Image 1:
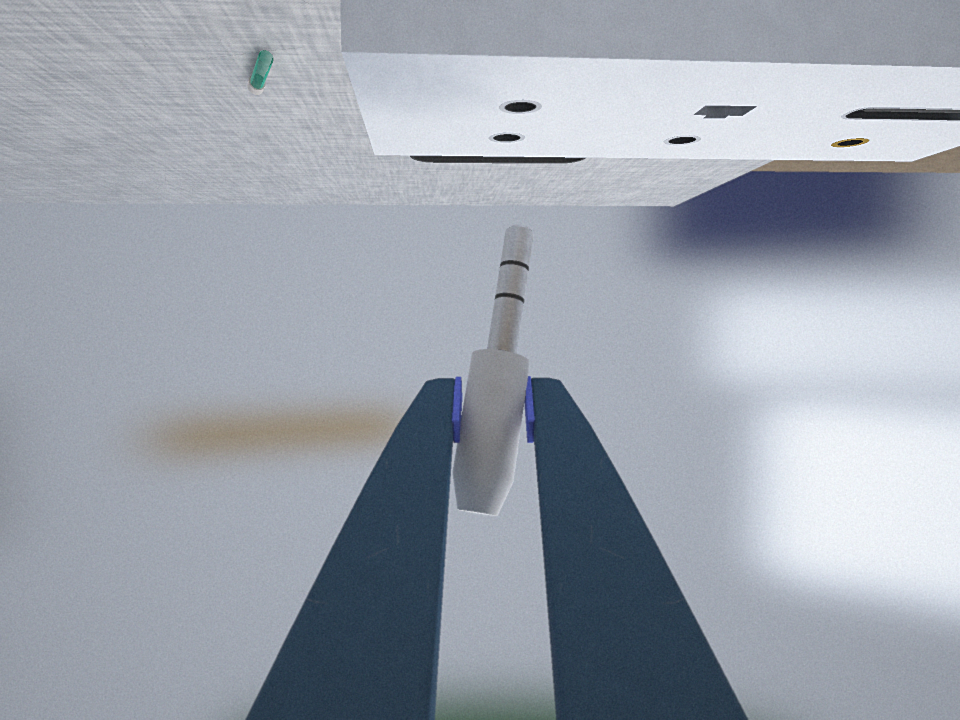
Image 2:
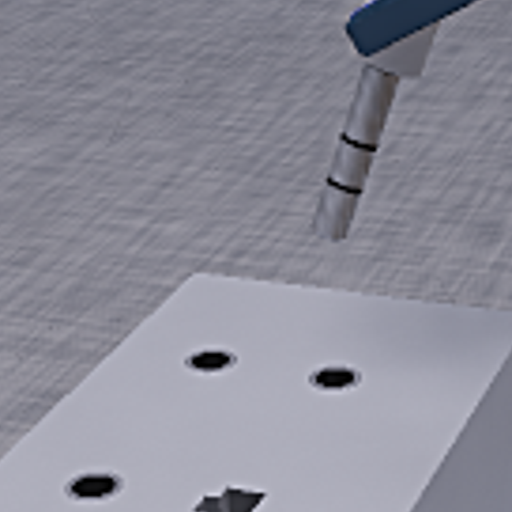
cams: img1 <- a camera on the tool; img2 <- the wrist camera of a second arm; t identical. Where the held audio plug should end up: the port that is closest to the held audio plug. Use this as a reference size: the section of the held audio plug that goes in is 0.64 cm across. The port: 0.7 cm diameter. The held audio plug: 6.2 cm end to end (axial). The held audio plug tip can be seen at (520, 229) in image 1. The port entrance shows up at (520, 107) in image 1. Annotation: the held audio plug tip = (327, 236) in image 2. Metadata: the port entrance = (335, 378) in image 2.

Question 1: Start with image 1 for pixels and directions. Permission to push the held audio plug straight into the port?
Not yet. Swing the held audio plug's tail end 8.0° right and 19.4° to the far side, pivoting on its tip. Then push it straight in.

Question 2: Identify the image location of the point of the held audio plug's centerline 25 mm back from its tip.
(504, 335)

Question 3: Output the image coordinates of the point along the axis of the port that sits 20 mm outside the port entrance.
(520, 199)

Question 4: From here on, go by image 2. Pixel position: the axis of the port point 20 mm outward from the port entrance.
(330, 272)

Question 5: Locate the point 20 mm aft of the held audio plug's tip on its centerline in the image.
(365, 122)

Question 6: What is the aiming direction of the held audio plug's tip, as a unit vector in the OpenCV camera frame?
[-0.32, 0.81, 0.48]

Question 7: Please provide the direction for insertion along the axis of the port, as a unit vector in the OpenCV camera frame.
[0.03, 0.82, 0.58]

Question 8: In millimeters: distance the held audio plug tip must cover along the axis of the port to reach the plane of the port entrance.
26 mm

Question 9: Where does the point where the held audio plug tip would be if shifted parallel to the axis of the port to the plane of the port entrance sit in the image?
(333, 377)

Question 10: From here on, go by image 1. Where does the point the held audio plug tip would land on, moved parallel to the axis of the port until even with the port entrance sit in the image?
(519, 107)
